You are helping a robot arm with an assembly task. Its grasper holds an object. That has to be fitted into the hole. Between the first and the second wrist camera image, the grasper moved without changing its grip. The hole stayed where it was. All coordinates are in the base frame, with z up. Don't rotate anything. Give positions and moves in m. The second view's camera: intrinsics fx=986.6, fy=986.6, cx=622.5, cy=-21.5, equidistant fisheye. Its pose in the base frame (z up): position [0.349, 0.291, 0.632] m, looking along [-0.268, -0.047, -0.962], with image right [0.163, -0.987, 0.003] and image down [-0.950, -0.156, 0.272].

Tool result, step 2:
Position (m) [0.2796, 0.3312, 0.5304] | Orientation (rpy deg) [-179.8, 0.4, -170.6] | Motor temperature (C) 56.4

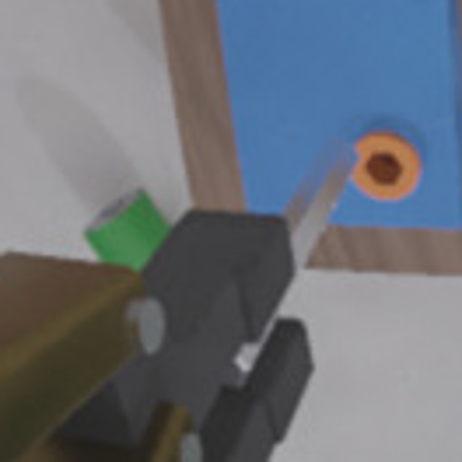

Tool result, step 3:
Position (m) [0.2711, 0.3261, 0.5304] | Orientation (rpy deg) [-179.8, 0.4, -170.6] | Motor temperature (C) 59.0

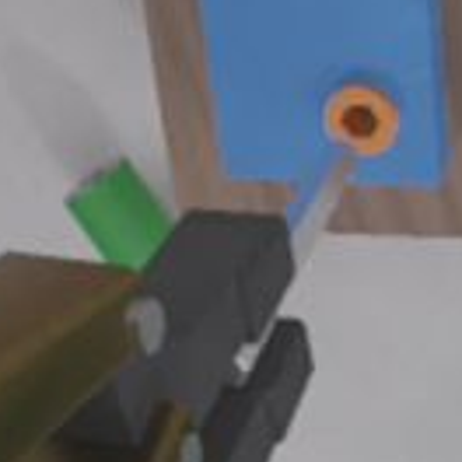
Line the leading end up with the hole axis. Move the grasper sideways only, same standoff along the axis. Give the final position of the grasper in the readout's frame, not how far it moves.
[0.2710, 0.3263, 0.5304]
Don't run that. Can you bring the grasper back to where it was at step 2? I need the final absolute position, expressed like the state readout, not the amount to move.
[0.2796, 0.3312, 0.5304]
